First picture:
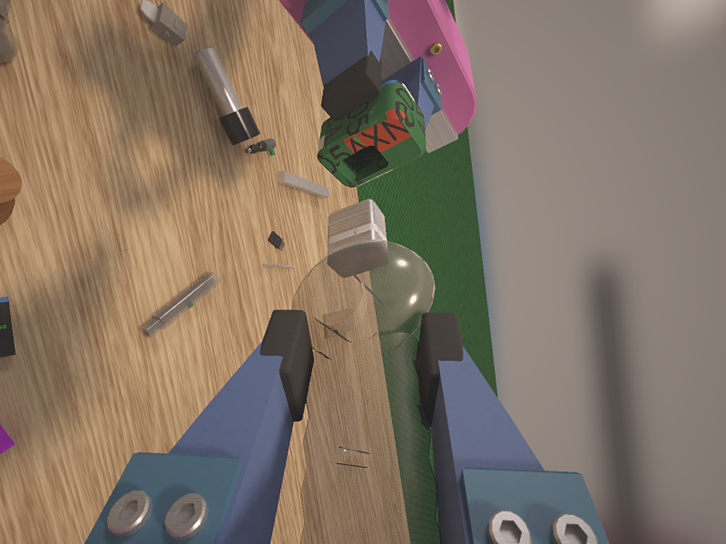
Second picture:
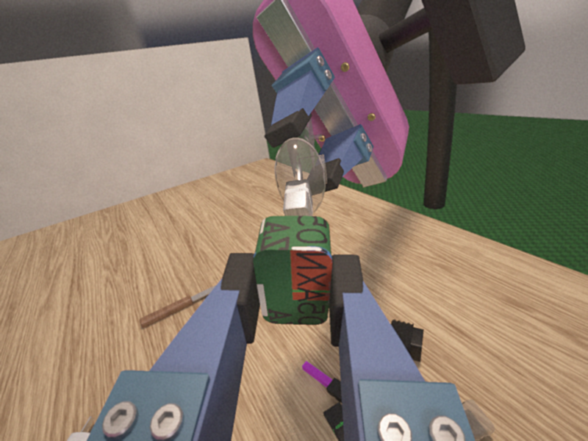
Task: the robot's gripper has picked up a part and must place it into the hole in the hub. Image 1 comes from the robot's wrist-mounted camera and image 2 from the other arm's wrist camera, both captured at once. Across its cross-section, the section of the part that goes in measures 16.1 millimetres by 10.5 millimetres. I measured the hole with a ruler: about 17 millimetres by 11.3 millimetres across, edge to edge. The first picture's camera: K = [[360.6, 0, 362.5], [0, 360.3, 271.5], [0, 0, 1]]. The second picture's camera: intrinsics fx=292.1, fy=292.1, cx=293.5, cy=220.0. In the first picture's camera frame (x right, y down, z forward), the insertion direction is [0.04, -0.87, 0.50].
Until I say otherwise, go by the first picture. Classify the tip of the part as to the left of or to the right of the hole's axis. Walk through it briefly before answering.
Leading end at (356, 215), hole at (361, 165)
Gap along the axis ≈ 23.4 mm
Pushed straight in, it lands at (359, 163)
Its miss has a component of 2.4 px to the left
Scale that way ≈ 2.84 px/mm
Offset = 2.4 / 2.84 = 0.8 mm
Answer: left
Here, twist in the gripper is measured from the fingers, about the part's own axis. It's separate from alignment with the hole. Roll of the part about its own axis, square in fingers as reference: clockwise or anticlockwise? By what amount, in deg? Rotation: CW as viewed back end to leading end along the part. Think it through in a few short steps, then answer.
Across its leading end, its midline runs from (335, 223) to (378, 207)
Square in the fingers, that would run from (332, 217) to (380, 214)
So it's rolled about 24° anticlockwise
Answer: anticlockwise, 24 degrees
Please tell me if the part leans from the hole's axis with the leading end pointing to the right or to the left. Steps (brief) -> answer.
Leading end at (356, 215)
50 mm back along its center line: (362, 369)
If it were straight, that would be at (346, 373)
The difference has a component of 15.6 px to the right
At about 4.04 px/mm, that's 15.6 / 4.04 = 3.9 mm
Its back end leans asin(3.9 / 50) = 4° that way, so its leading end points to the left
Answer: left
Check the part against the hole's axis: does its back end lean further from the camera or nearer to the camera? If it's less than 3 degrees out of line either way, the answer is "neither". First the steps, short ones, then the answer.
Leading end at (356, 215)
50 mm back along its center line: (362, 369)
If it were straight, that would be at (346, 373)
The difference has a component of 3.2 px nearer to the camera
At about 1.03 px/mm, that's 3.2 / 1.03 = 3.1 mm
Its back end leans asin(3.1 / 50) = 4° that way, so its leading end points further from the camera
Answer: nearer
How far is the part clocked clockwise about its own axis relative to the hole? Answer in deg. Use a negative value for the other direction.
9
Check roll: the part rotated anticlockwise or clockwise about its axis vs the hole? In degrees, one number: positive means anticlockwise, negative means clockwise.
-9
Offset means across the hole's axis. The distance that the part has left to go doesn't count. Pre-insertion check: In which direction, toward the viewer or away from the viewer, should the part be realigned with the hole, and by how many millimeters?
Away from the viewer, 0.9 mm
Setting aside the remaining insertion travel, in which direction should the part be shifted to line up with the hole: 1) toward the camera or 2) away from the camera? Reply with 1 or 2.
2
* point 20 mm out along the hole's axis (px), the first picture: (359, 209)
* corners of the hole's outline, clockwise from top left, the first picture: (333, 164), (372, 143), (390, 165), (352, 183)
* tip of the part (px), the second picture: (298, 221)
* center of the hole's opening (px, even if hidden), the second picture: (292, 262)
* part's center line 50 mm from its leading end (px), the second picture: (301, 157)
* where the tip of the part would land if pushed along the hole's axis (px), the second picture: (295, 262)
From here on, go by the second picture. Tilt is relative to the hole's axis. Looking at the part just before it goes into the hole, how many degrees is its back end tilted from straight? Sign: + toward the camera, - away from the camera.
+6°
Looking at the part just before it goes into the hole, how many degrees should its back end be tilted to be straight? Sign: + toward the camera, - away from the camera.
-6°
